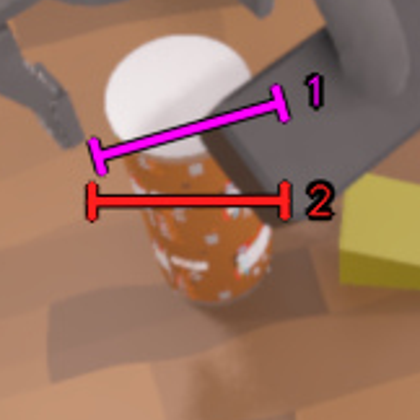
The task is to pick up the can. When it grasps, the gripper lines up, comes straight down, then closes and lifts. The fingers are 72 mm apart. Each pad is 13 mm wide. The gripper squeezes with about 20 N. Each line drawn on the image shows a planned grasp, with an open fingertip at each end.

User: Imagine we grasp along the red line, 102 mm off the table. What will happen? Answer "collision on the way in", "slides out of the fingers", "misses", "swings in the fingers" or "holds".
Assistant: slides out of the fingers
